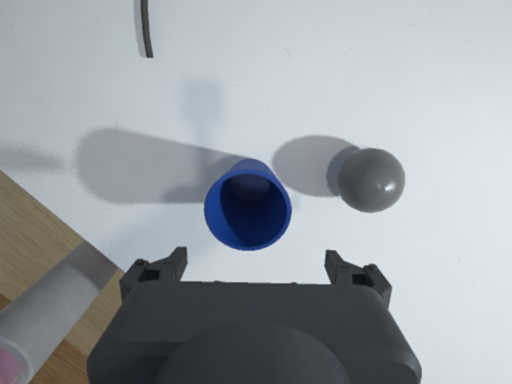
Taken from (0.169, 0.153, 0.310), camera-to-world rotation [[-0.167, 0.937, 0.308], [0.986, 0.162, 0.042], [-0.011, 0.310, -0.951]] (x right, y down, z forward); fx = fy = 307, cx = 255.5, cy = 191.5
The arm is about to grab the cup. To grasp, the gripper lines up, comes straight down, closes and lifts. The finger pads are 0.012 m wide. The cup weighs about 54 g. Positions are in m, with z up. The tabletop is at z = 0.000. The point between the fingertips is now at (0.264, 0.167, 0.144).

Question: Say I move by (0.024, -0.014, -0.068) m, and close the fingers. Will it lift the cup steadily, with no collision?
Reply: No.

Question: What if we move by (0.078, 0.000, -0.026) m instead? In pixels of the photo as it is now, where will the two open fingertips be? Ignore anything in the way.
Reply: (185, 326) and (294, 328)

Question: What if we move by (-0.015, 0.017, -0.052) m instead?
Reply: (226, 206) and (337, 209)
